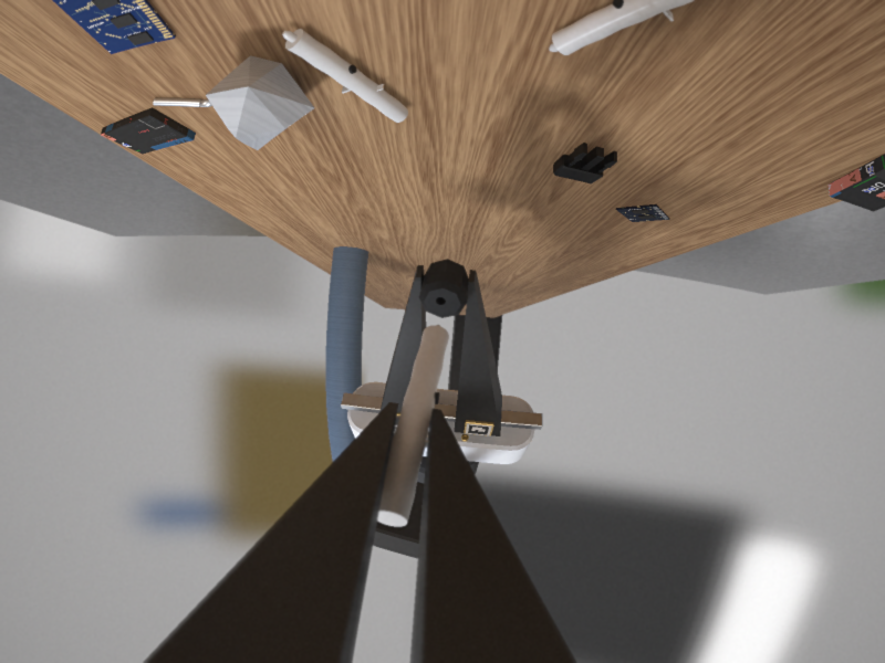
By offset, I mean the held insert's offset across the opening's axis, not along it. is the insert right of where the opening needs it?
yes

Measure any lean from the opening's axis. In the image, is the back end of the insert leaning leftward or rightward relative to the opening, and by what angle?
Leftward, 3.0°

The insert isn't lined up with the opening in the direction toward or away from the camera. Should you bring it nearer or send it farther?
Nearer

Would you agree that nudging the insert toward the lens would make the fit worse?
No
